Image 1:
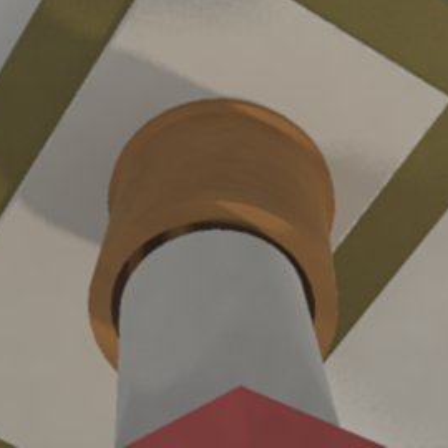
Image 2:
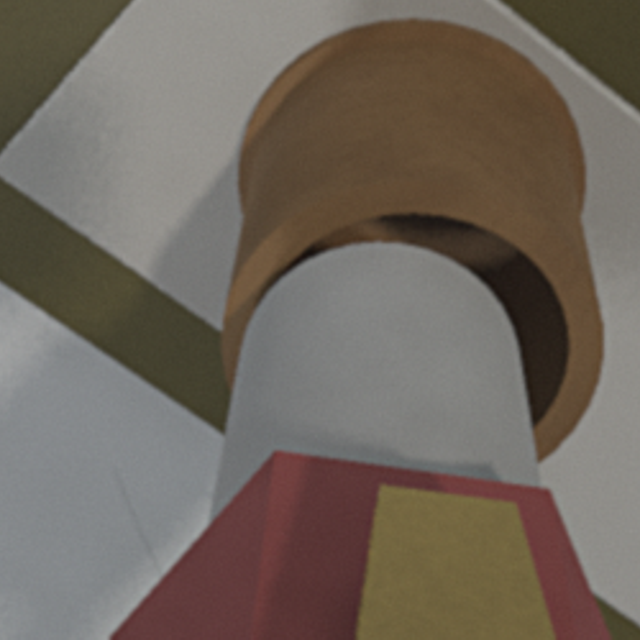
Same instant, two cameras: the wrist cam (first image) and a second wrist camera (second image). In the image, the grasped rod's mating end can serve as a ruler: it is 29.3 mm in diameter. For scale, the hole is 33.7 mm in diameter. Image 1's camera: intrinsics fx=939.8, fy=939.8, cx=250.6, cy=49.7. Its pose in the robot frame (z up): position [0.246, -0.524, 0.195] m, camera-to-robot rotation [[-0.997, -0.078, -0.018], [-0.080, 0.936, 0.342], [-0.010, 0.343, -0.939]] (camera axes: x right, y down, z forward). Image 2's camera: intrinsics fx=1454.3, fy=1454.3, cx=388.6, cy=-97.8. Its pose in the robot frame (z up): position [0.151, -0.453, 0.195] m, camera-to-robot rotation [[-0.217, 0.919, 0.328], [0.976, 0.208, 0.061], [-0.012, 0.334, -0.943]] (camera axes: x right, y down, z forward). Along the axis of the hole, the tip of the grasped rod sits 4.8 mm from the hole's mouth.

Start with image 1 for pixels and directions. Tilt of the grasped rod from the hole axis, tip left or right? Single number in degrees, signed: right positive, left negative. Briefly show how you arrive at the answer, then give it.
Tip at x=213, y=311
20 mm back along its center line: x=223, y=397
If it were straight, that would be at x=206, y=398
The difference has a component of 16.6 px right
At about 7.23 px/mm, that's 16.6 / 7.23 = 2.3 mm
Its rear end leans asin(2.3 / 20) = 7° that way, so its tip points left
Answer: -7
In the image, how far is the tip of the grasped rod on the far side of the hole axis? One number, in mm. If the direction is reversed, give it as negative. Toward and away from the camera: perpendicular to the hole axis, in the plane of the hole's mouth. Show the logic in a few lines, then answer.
Image 1: tip at x=213, y=311, hole at x=212, y=311
Image 2: tip at x=379, y=371, hole at x=412, y=349
Let g be the gap along the axis, d the offset away from image 1's camera, and s the offset to the right in image 1
s ≈ 0.0 mm
In image 1 it looks 0.0 mm out along the axis: 0.58 g + 0.81 d = 0.0
In image 2 it looks -3.4 mm across the axis (right is positive): 0.97 d + 0.23 s = -3.4
Solving: g = 4.9 mm, d = -3.5 mm
Answer: -3.5
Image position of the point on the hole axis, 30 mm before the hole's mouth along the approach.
x=202, y=445
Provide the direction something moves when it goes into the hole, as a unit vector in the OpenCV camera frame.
[0.01, -0.34, 0.94]
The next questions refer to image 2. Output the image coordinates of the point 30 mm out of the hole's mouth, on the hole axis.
x=413, y=562
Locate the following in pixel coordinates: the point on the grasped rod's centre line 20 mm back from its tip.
x=378, y=490
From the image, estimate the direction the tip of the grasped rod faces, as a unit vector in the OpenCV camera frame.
[0.00, -0.22, 0.97]
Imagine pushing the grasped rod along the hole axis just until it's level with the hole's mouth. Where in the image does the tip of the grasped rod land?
x=380, y=343
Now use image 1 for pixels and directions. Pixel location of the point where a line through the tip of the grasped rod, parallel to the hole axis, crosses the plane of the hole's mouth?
x=214, y=293
